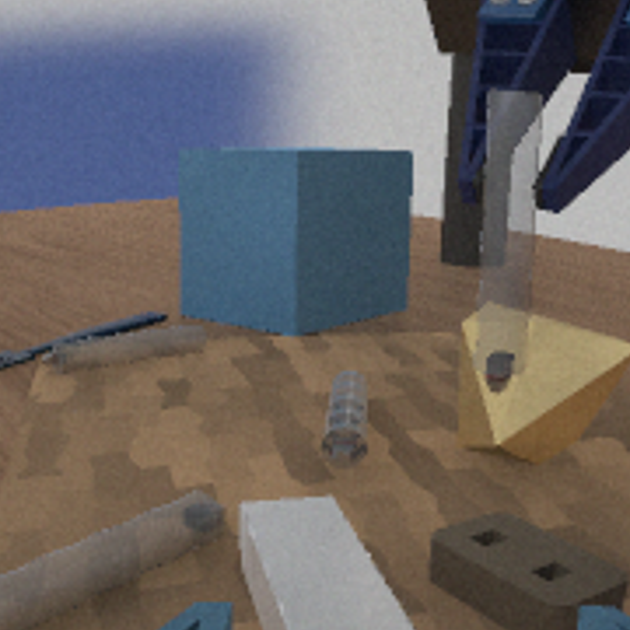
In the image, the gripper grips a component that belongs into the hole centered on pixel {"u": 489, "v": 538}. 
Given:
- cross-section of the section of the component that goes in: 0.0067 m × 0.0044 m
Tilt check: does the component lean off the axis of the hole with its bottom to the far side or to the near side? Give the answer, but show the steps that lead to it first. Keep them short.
If it were straight, the component would be seen about 74° from end-on
It's seen about 72° from end-on
Its rear end leans 74 - 72 = 2° to the near side, so its bottom points to the far side
Answer: far side
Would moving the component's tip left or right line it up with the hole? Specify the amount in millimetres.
right, 1.3 mm
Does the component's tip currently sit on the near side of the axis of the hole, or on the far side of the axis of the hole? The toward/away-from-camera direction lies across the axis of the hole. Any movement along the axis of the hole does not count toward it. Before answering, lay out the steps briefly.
Bottom at (497, 391), hole at (489, 538)
Gap along the axis ≈ 24.1 mm
Pushed straight in, it lands at (489, 485)
Its miss has a component of 52.5 px to the far side
Scale that way ≈ 1.7 px/mm
Offset = 52.5 / 1.7 = 30.9 mm
Answer: far side
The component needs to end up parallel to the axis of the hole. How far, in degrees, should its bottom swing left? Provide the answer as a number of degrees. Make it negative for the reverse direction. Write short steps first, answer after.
Bottom at (497, 391)
50 mm back along its center line: (511, 180)
If it were straight, that would be at (513, 180)
The difference has a component of 1.5 px left
At about 4.46 px/mm, that's 1.5 / 4.46 = 0.3 mm
Its rear end leans asin(0.3 / 50) = 0° that way
Answer: 0
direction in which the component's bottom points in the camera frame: [-0.01, 0.90, 0.44]
